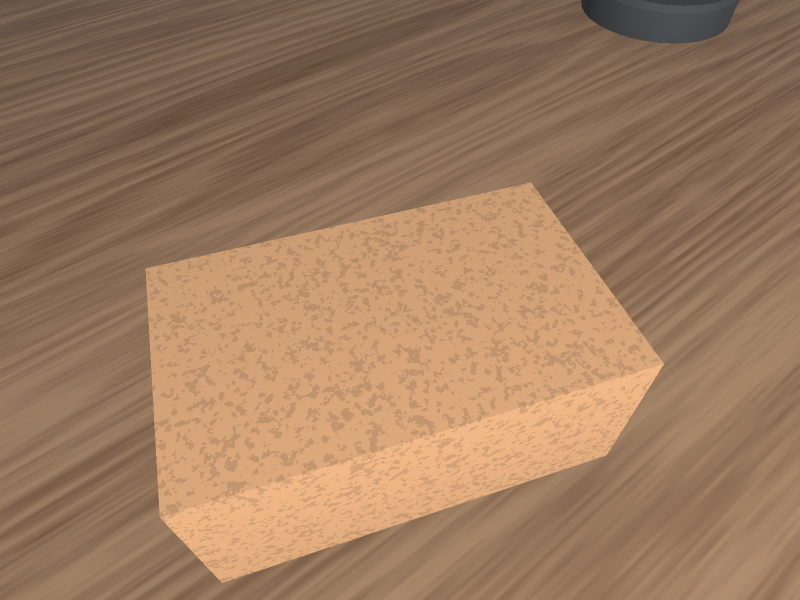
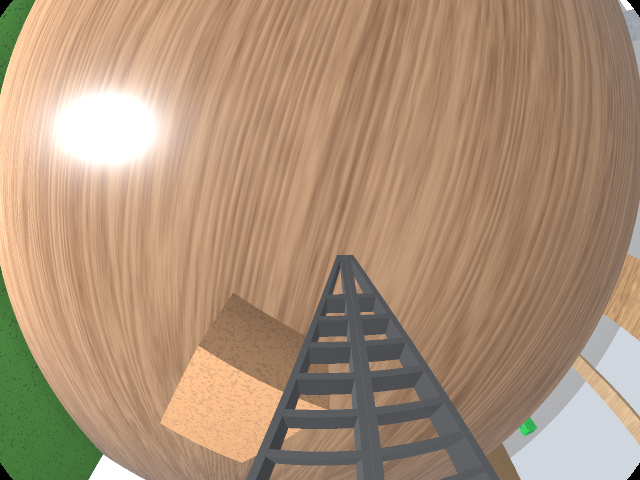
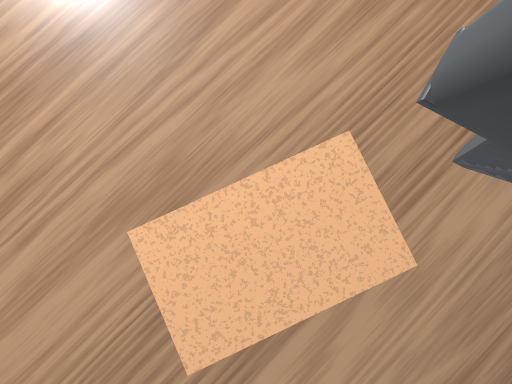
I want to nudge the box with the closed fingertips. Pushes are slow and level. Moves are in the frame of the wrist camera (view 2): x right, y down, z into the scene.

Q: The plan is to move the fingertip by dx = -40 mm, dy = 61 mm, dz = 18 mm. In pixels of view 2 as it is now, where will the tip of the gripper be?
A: (271, 358)

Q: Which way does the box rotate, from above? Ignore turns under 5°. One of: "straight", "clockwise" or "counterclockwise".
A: straight

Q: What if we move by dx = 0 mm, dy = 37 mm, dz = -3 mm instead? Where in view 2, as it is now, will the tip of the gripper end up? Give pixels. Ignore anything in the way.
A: (344, 337)
